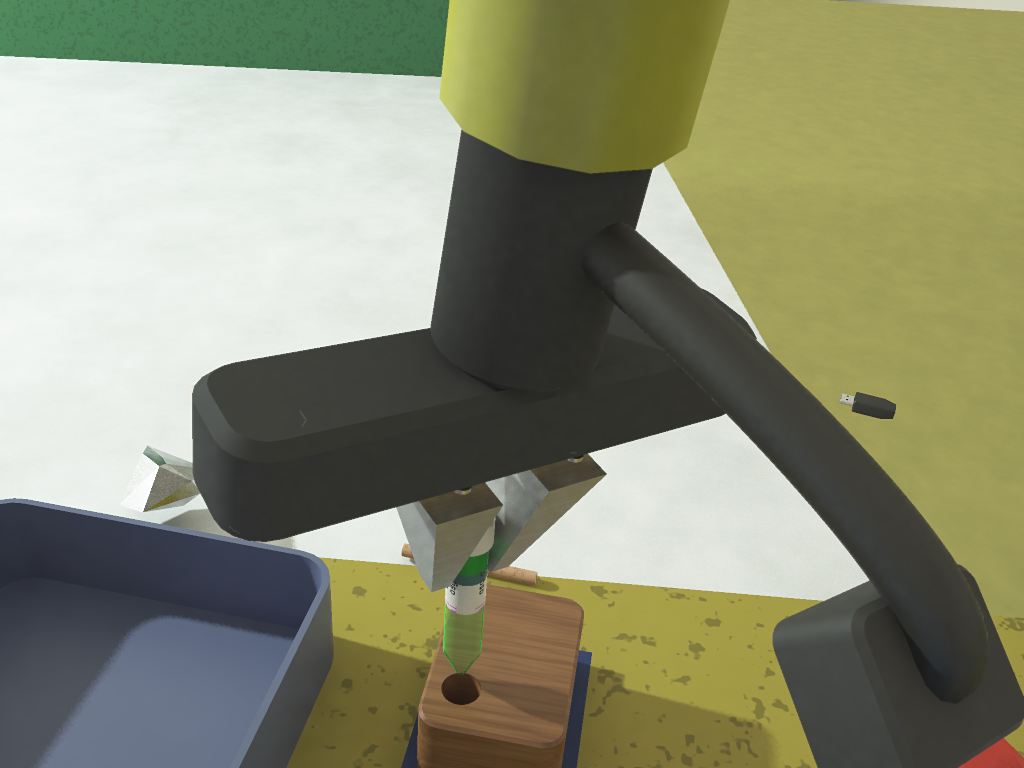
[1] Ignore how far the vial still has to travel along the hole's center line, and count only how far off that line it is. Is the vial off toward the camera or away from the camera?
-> away from the camera
